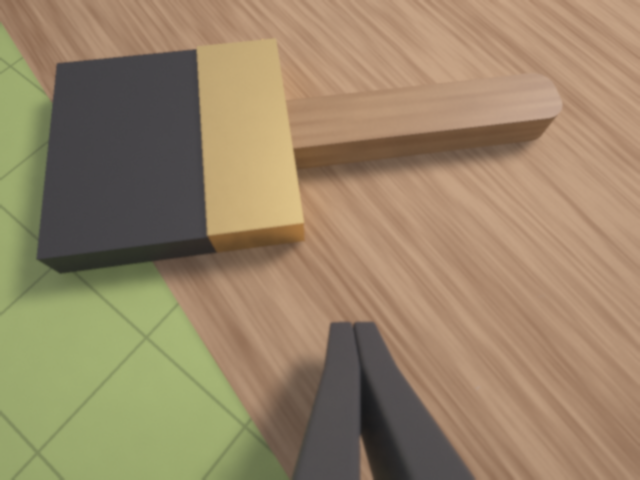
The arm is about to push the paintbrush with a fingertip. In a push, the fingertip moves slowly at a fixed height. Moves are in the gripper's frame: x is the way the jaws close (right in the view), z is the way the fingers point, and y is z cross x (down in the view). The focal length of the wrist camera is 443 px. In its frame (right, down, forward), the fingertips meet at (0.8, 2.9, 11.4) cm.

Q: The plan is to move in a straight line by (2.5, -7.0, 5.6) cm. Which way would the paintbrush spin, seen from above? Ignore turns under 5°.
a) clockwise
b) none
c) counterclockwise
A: c

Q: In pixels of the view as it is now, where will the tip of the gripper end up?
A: (417, 81)

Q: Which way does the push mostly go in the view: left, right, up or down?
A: up

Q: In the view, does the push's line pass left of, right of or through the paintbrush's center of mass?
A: Right of it

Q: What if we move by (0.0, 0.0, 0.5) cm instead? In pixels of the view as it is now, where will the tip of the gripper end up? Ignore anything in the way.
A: (350, 342)

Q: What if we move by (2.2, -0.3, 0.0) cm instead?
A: (437, 342)
